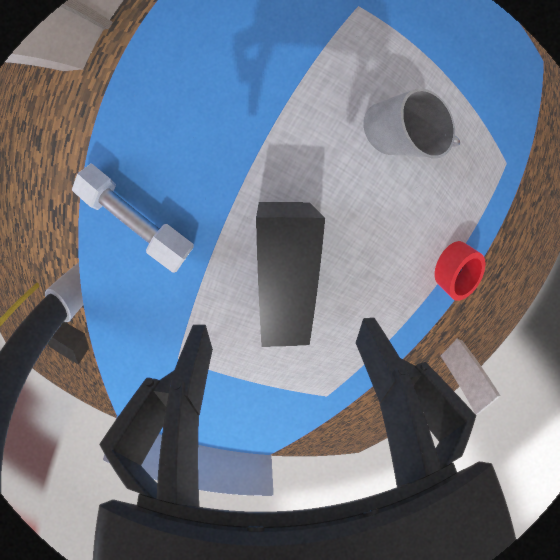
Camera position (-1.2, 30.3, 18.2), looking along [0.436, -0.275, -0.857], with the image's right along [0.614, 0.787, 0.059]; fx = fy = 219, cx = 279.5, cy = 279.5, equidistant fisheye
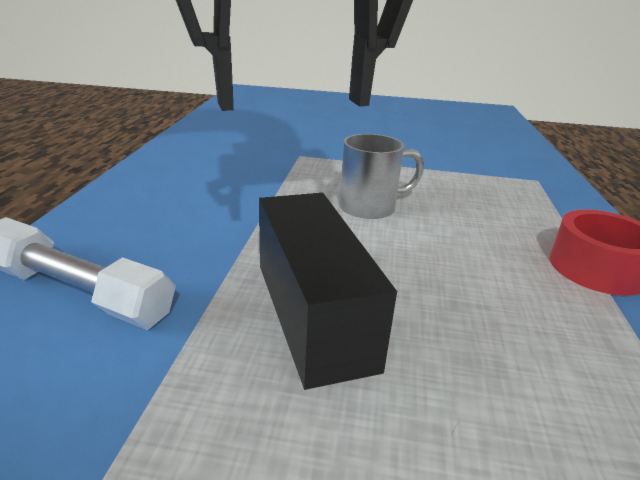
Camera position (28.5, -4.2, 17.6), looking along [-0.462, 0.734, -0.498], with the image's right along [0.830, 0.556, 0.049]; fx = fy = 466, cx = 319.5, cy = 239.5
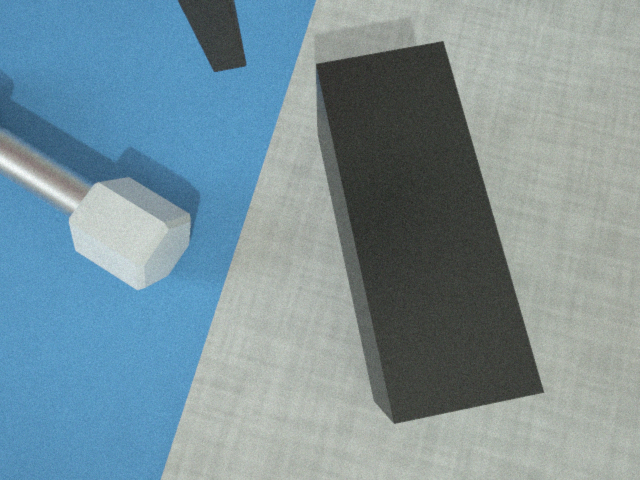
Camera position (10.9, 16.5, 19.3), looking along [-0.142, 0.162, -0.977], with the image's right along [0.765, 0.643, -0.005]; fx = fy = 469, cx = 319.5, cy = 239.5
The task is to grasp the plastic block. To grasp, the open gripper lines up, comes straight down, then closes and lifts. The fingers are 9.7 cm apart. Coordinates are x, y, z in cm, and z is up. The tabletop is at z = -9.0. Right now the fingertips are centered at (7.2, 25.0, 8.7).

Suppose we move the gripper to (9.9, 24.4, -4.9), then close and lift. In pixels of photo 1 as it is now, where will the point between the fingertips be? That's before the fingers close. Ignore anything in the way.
(285, 269)

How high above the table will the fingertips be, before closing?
4.1 cm

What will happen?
It's held firmly, and lifts cleanly.

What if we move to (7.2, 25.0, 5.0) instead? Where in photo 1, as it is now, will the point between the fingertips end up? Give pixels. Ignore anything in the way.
(282, 301)

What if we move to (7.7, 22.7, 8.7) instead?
(263, 356)

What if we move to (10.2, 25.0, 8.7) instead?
(311, 358)

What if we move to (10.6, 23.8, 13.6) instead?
(310, 429)

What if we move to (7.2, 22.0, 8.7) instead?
(250, 356)

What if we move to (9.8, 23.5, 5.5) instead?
(287, 334)

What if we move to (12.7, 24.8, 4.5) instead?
(316, 336)

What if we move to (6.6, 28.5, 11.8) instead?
(344, 342)
